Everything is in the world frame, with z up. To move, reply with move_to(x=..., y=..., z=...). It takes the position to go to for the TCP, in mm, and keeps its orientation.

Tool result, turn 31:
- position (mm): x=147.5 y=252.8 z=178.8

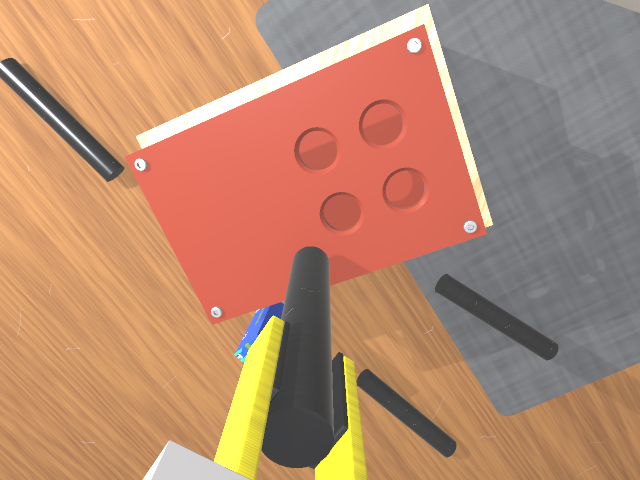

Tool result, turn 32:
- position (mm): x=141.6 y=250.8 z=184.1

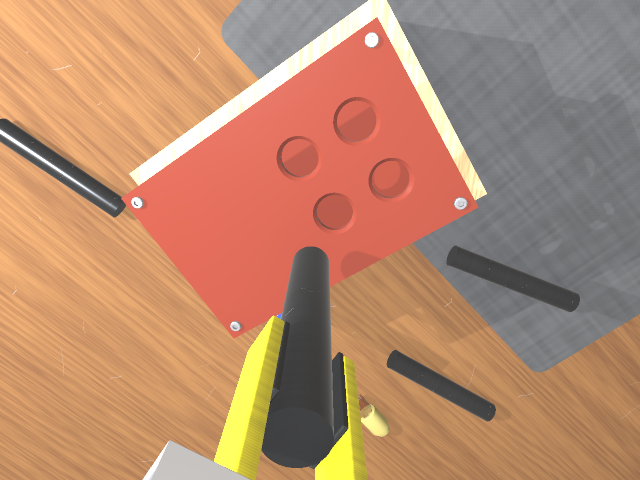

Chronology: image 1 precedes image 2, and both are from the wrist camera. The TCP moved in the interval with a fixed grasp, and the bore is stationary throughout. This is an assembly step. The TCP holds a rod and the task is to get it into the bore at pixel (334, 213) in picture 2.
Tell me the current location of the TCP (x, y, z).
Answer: x=141.6 y=250.8 z=184.1

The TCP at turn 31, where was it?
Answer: x=147.5 y=252.8 z=178.8
